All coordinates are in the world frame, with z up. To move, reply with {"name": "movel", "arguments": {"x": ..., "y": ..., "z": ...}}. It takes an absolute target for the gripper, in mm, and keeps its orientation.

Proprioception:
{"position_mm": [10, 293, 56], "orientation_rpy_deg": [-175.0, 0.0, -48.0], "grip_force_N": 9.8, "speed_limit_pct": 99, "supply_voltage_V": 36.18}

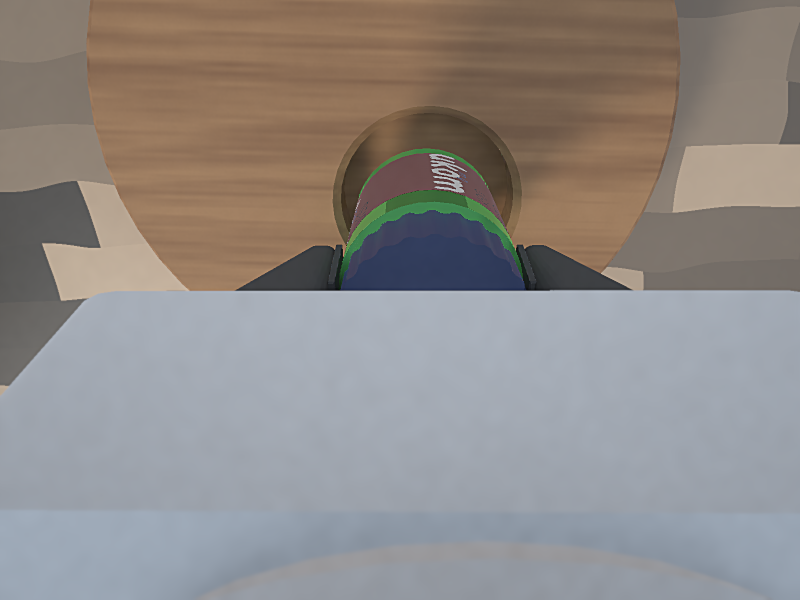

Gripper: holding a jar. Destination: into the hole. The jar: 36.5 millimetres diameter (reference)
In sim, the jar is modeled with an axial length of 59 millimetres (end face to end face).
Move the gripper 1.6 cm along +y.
{"name": "movel", "arguments": {"x": 10, "y": 309, "z": 56}}
